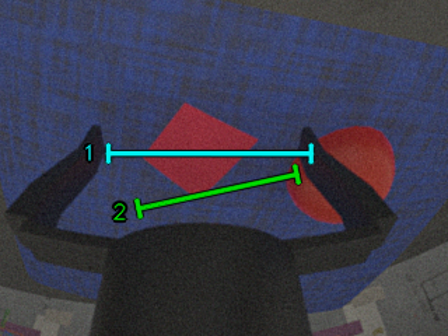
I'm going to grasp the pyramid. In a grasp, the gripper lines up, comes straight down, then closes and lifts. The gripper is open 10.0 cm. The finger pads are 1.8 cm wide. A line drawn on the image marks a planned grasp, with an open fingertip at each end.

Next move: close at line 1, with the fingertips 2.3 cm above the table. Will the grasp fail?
Yes
